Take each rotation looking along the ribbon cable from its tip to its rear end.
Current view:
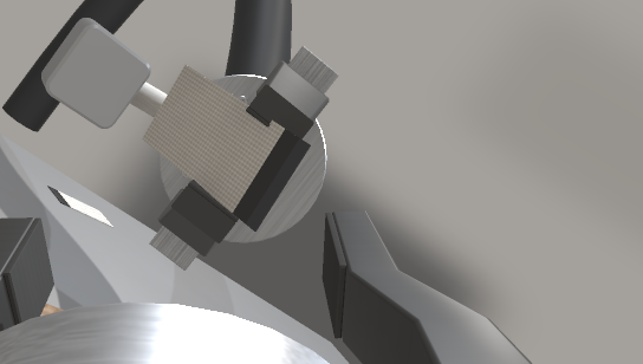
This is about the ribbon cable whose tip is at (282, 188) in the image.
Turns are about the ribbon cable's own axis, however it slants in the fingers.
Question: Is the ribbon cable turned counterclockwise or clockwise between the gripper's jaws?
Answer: counterclockwise
